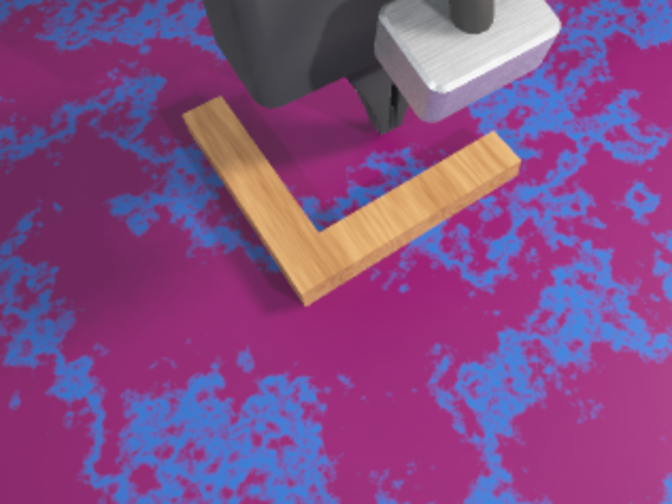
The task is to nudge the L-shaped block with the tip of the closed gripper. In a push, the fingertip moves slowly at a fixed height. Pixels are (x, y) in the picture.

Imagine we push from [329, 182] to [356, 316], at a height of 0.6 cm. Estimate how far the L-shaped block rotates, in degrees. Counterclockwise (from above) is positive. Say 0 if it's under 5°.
0
